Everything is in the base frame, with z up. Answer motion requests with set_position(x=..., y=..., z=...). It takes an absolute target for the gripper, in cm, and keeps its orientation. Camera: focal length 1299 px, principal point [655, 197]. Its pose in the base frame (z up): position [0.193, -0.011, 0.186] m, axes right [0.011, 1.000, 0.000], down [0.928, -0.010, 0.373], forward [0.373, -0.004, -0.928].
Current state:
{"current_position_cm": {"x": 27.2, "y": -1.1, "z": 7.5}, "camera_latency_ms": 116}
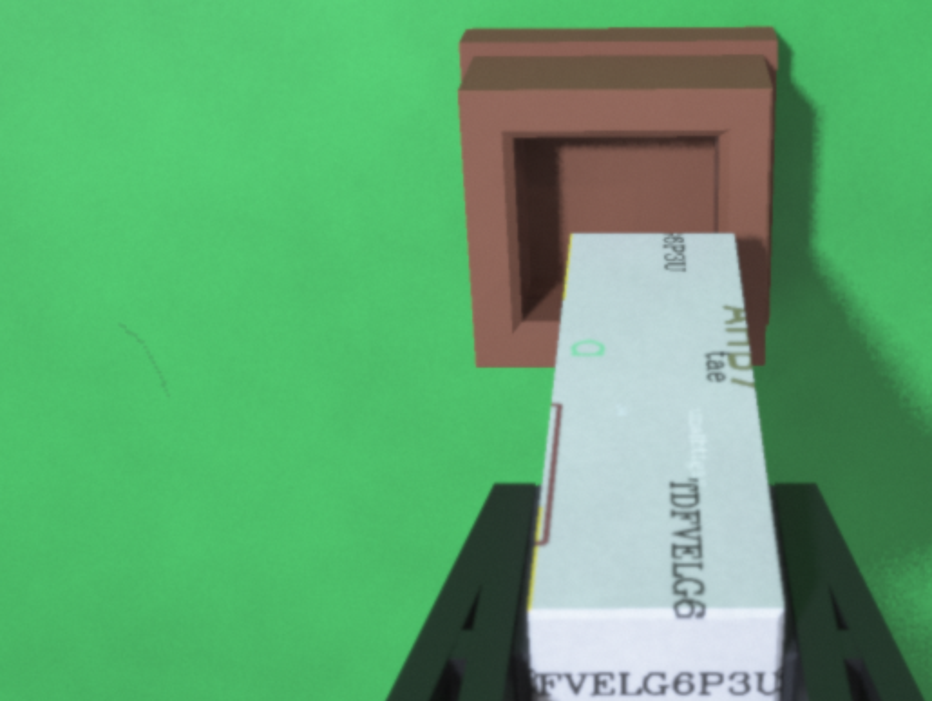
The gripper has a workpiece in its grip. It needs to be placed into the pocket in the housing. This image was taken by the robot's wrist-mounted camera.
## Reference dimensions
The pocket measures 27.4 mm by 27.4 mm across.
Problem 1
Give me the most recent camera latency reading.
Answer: 116 ms
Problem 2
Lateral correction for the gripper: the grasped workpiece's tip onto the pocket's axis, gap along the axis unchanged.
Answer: set_position(x=26.7, y=-1.6, z=7.5)
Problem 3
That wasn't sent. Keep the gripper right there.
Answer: set_position(x=27.2, y=-1.1, z=7.5)
